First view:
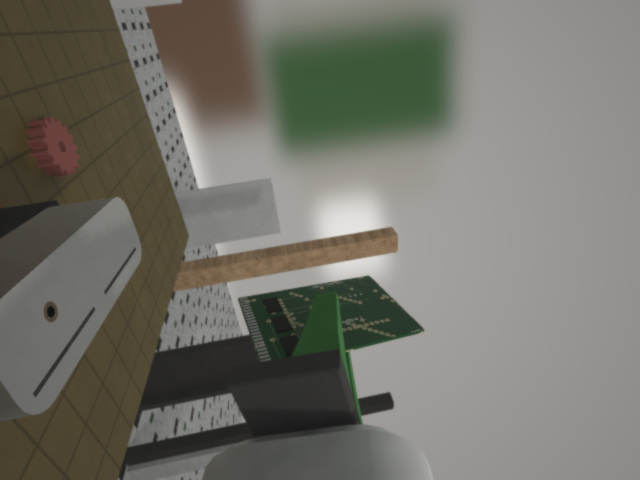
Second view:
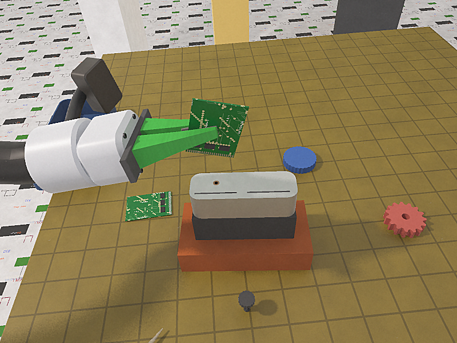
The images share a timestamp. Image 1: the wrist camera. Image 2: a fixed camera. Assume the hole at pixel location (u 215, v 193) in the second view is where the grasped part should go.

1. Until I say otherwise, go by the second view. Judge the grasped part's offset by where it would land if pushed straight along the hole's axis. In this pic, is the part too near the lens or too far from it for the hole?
Too near
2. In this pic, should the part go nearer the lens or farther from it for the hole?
Farther
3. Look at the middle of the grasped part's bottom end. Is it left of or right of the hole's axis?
Left
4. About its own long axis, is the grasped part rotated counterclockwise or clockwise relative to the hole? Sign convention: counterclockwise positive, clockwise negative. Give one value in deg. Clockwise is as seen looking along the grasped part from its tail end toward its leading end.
0
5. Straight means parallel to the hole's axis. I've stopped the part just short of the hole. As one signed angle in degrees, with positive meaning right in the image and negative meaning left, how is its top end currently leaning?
12°
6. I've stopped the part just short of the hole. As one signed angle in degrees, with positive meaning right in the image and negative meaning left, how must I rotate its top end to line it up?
-12°
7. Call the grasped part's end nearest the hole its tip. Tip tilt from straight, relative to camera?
11° away from the camera.
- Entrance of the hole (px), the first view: (69, 345)
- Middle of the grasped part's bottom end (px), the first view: (248, 330)
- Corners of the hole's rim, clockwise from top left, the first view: (93, 306), (95, 309), (35, 397), (32, 393)
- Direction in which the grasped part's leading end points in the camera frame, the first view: [-0.93, 0.12, -0.36]
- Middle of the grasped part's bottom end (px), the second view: (209, 154)
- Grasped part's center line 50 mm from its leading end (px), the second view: (217, 118)
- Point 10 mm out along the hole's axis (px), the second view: (214, 187)
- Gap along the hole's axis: 66.4 mm
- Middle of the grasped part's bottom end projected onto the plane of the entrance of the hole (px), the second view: (214, 198)
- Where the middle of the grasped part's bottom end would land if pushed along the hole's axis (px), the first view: (77, 362)
